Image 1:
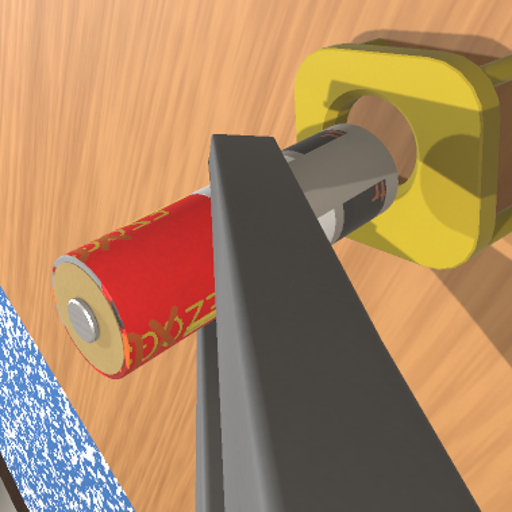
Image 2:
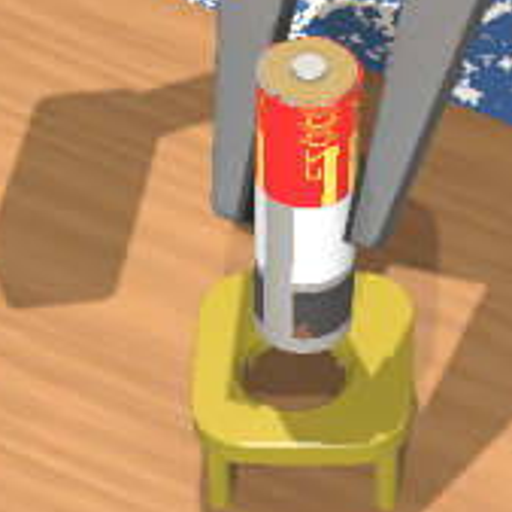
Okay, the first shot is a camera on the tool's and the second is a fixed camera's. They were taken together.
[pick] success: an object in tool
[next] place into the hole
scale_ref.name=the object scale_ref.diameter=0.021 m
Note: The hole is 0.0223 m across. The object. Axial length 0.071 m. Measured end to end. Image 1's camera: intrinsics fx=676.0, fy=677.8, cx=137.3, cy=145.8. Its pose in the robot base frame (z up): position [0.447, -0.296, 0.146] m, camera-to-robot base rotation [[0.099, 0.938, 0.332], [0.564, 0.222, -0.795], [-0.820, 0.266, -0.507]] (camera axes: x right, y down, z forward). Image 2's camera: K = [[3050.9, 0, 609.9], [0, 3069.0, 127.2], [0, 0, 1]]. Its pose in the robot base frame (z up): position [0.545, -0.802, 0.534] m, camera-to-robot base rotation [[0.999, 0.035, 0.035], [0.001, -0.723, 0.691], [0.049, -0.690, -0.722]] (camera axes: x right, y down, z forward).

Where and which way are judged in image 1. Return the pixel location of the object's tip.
(354, 170)
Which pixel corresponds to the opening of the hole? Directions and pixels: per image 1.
(367, 145)
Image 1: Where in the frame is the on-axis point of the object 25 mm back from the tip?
(276, 213)
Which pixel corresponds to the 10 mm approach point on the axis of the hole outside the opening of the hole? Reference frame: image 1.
(338, 157)
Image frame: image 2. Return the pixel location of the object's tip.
(303, 318)
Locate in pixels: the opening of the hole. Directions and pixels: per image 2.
(294, 363)
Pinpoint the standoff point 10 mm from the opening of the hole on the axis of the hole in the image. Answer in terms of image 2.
(293, 333)
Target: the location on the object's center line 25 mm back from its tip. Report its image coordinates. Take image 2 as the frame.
(305, 233)
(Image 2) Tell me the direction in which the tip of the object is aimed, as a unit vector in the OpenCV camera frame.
[-0.08, 0.73, 0.67]
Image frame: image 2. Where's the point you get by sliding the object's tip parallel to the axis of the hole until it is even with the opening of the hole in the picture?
(304, 347)
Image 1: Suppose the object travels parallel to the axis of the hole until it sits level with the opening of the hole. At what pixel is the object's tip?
(384, 157)
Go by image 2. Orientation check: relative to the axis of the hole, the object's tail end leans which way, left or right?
Right
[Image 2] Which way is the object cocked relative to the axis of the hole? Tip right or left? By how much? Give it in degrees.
2° left
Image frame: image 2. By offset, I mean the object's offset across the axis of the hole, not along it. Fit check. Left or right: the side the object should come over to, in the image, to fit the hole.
Left
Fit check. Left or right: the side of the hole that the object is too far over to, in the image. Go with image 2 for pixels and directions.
Right
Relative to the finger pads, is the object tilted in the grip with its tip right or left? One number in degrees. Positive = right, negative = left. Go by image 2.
-1
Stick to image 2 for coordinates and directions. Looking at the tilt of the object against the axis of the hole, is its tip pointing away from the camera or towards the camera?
Towards
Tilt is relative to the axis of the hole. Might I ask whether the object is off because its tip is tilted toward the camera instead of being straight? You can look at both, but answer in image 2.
Yes
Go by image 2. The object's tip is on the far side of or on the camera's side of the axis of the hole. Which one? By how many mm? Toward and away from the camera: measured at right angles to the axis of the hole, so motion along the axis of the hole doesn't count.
4.2 mm to the far side
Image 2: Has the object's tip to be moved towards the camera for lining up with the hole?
Yes
